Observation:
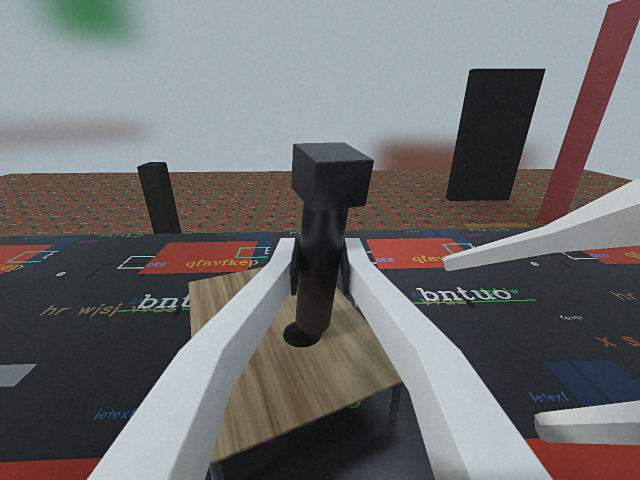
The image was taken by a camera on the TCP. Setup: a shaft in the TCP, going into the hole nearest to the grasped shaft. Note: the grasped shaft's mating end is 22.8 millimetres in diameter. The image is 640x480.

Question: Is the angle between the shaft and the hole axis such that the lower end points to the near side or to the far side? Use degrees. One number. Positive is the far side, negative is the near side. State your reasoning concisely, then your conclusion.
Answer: If it were straight, the shaft would be seen about 50° from end-on
It's seen about 42° from end-on
Its upper end leans 50 - 42 = 8° to the near side, so its lower end points to the far side
Answer: 8
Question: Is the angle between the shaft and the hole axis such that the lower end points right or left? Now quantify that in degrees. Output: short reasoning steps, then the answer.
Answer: Lower end at (312, 320)
50 mm back along its center line: (319, 259)
If it were straight, that would be at (311, 252)
The difference has a component of 7.3 px right
At about 1.75 px/mm, that's 7.3 / 1.75 = 4.2 mm
Its upper end leans asin(4.2 / 50) = 5° that way, so its lower end points left
Answer: Left, 5°
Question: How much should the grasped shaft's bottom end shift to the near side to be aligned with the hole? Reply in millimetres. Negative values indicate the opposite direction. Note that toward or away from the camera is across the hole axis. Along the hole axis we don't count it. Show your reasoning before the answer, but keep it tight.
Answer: Lower end at (312, 320), hole at (302, 332)
Gap along the axis ≈ 10.7 mm
Pushed straight in, it lands at (312, 333)
Its miss has a component of 0.6 px to the near side
Scale that way ≈ 1.06 px/mm
Offset = 0.6 / 1.06 = 0.6 mm
Answer: -0.6
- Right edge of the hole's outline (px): (322, 332)
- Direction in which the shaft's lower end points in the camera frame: [-0.09, 0.84, 0.54]
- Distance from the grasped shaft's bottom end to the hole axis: 6.9 mm
